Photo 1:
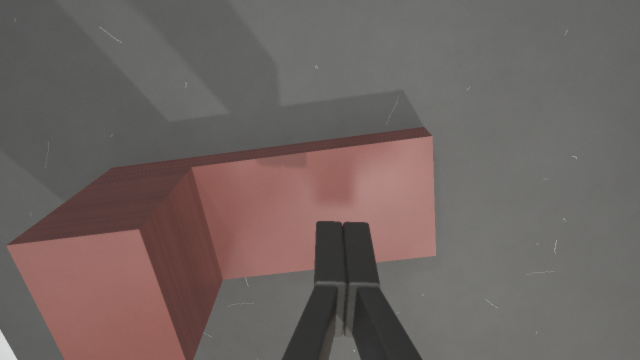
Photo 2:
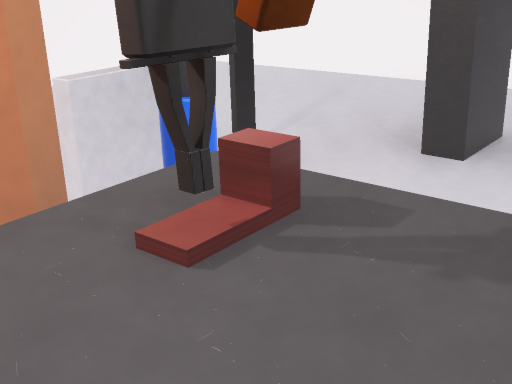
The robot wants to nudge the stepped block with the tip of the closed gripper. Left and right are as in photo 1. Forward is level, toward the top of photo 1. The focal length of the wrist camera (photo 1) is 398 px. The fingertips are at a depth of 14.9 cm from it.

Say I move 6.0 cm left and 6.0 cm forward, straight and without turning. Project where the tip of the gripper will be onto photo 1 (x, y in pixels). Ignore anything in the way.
(155, 83)

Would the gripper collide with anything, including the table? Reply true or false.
false

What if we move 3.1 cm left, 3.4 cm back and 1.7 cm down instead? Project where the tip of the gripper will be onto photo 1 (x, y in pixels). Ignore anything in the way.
(268, 291)

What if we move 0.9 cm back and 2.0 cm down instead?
(338, 238)

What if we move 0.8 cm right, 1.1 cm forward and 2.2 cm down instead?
(359, 195)
